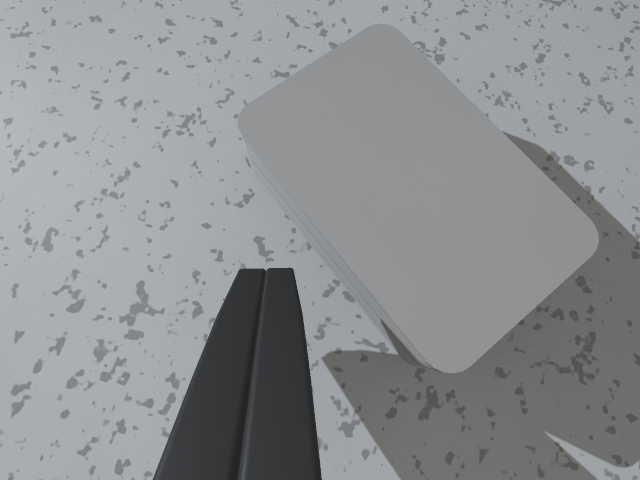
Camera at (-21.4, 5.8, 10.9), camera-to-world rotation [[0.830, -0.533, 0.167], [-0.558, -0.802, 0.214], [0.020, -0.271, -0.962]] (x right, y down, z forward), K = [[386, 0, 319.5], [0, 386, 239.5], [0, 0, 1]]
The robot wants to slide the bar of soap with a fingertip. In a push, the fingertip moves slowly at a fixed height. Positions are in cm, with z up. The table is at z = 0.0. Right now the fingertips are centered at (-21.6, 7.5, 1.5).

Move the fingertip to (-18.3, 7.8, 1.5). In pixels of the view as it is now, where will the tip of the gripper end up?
(367, 210)

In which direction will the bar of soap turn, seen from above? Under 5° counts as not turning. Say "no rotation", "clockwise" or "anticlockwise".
no rotation

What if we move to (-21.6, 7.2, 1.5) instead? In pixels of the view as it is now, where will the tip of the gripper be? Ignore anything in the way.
(276, 301)

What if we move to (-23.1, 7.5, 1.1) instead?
(218, 328)

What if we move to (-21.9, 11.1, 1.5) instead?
(182, 183)

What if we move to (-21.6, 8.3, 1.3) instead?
(253, 266)
